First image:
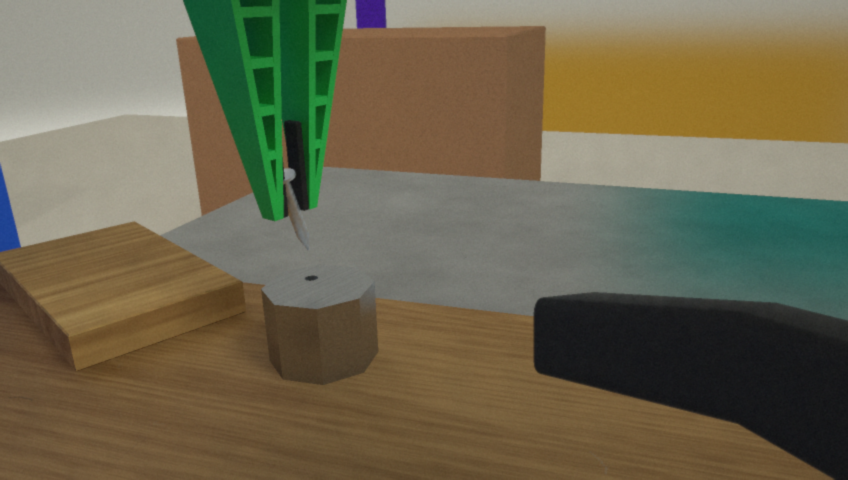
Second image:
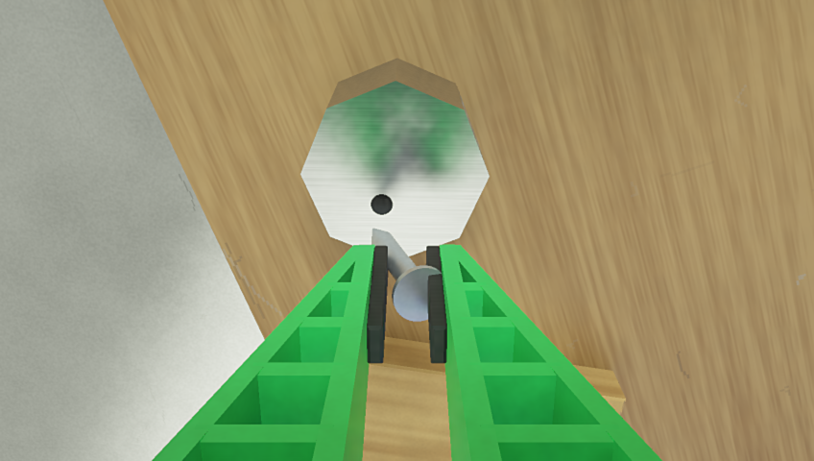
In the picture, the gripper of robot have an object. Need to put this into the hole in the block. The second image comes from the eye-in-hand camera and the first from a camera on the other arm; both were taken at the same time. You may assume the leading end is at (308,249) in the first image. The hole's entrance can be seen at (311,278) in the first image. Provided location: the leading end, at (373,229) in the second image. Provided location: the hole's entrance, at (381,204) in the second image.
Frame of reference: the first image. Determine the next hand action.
Swing the object's back end 13° to the right and 12° further from the camera, pivoting on its leading end. Shift the object 2.1 mm nearer to the camera. Then guide it straight in.

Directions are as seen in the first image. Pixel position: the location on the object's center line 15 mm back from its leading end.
(295,214)

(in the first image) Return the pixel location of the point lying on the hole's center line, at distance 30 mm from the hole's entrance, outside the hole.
(303,196)

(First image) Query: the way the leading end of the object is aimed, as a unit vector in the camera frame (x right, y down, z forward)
[0.21, 0.81, 0.54]

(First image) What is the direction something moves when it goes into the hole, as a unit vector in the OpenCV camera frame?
[0.03, 0.94, 0.34]

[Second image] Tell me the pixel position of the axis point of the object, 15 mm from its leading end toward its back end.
(395,259)

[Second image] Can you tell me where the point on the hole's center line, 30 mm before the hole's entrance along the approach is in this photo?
(376,263)

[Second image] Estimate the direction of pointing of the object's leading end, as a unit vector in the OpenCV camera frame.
[-0.30, -0.35, 0.89]

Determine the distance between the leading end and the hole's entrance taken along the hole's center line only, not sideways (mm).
9.9

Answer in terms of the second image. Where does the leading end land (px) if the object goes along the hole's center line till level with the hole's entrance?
(375,211)

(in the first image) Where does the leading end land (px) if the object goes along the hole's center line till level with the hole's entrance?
(310,275)

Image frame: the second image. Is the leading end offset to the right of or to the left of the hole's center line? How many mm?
1.1 mm left
